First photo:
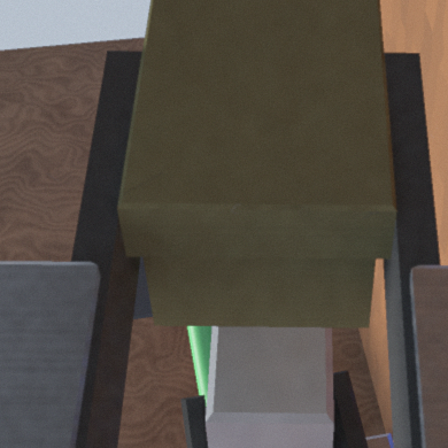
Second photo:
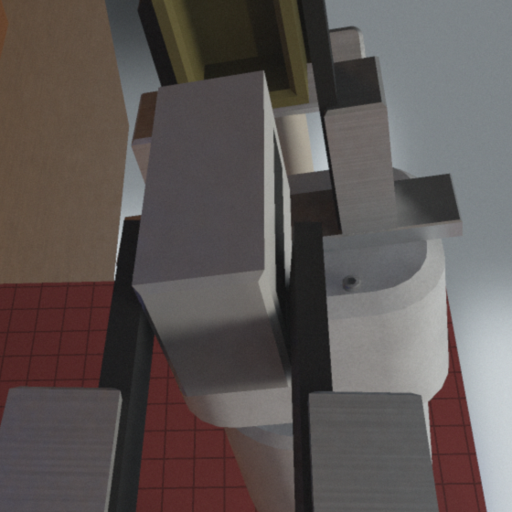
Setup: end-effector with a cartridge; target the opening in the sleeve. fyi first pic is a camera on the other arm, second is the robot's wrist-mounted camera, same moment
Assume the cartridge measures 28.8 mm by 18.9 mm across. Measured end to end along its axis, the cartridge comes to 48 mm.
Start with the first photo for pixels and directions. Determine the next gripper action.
Move the cartridge 2.8 mm farther from the camera. Then guide it straight in.
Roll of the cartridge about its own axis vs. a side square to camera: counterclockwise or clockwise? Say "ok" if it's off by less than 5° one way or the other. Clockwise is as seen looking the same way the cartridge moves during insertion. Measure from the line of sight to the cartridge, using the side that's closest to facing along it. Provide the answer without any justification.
ok
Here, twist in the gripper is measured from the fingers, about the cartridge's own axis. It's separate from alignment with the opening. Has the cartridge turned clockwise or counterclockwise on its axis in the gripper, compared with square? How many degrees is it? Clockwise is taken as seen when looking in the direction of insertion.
Counterclockwise, 12°
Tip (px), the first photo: (271, 334)
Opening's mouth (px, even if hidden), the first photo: (265, 212)
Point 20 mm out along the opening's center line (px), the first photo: (267, 294)
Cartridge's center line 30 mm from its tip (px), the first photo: (273, 426)
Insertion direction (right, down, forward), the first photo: [-0.01, -0.69, -0.72]
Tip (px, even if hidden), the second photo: (227, 137)
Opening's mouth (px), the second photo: (231, 42)
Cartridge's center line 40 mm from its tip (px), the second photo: (221, 304)
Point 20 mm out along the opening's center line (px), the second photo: (229, 102)
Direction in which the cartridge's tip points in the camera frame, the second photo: [0.02, -0.75, 0.66]
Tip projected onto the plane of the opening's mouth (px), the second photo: (231, 53)
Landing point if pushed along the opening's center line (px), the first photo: (269, 227)
